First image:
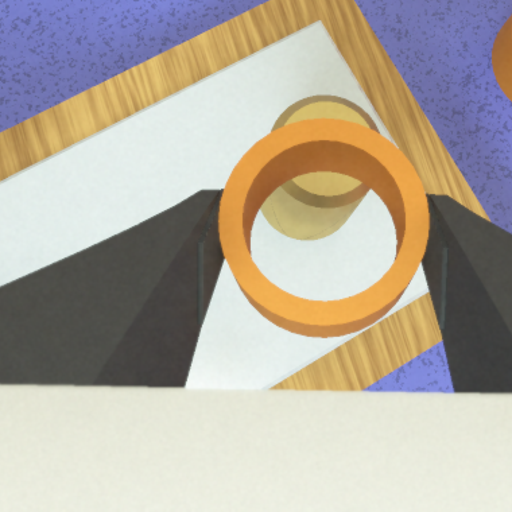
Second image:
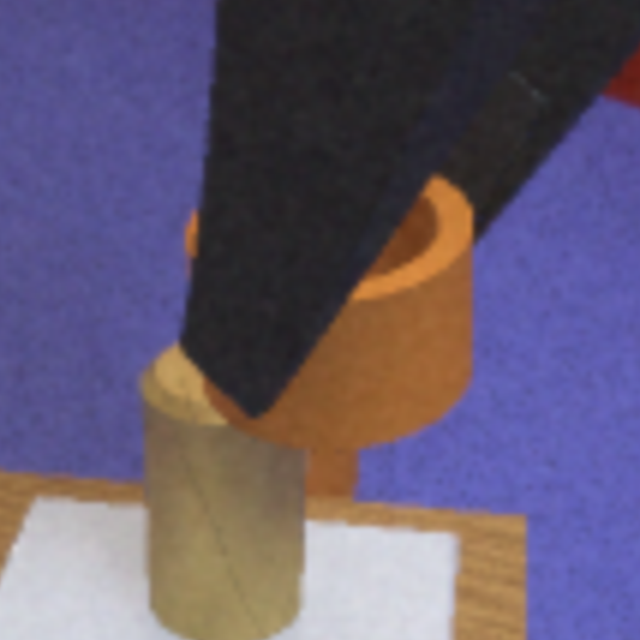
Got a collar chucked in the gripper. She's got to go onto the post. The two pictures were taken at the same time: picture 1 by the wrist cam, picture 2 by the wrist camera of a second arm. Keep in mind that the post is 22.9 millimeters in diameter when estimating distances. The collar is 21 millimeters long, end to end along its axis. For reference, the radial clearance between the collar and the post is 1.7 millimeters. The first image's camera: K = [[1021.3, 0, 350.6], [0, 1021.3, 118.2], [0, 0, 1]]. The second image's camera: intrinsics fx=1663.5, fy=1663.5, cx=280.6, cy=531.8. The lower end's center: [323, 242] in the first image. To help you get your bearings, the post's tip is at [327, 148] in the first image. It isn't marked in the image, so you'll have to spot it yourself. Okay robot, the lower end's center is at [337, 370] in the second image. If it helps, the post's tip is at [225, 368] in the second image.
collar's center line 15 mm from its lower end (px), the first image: [324, 225]
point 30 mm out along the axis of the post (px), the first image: [349, 102]
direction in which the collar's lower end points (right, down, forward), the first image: [-0.03, 0.30, 0.95]
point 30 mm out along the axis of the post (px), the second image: [224, 158]
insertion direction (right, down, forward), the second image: [-0.02, 0.81, 0.58]
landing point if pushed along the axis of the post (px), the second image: [334, 422]
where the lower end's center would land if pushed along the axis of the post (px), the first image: [318, 249]
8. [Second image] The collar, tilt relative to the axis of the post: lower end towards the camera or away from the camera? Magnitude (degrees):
4° away
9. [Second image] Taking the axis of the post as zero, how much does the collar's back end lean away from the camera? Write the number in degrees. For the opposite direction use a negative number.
-4
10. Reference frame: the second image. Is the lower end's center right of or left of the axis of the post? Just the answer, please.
right
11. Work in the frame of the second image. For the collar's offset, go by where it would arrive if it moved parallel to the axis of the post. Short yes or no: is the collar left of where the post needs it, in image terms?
No
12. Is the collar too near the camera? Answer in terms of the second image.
Yes
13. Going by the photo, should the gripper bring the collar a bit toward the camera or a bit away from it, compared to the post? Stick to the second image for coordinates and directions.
A bit away from the camera, 13.3 mm.
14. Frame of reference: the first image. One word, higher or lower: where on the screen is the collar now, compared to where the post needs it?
lower
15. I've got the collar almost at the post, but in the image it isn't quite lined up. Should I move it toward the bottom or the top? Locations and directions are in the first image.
top
